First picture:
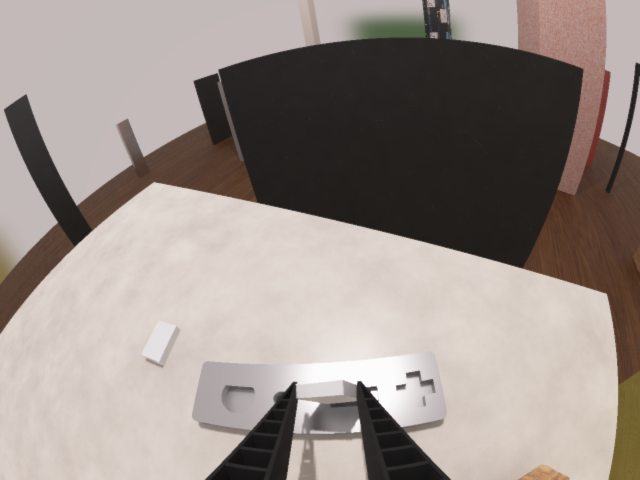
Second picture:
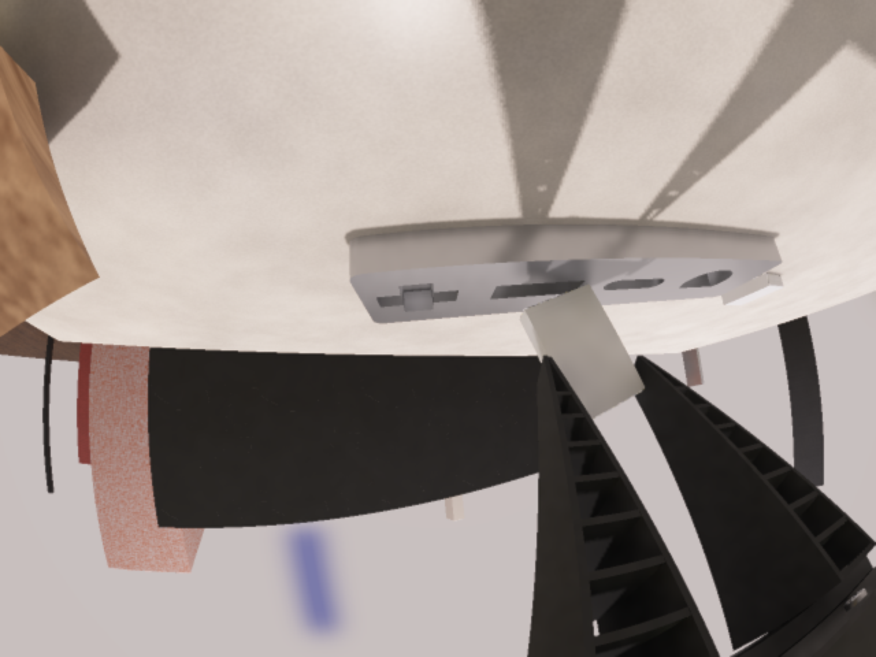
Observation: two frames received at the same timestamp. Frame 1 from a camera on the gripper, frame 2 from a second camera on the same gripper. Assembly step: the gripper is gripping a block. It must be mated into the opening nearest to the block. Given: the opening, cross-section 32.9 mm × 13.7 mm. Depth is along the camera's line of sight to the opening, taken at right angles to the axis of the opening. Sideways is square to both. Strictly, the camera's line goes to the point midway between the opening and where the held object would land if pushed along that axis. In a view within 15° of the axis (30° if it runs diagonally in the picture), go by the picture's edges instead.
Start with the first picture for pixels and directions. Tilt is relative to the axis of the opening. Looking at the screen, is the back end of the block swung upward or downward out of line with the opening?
downward

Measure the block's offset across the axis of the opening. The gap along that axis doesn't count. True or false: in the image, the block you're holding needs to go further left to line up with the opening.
False

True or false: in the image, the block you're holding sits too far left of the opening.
True

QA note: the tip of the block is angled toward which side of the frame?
Right

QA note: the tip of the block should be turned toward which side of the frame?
Left

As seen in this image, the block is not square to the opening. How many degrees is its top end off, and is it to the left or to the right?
16.6 degrees, to the left
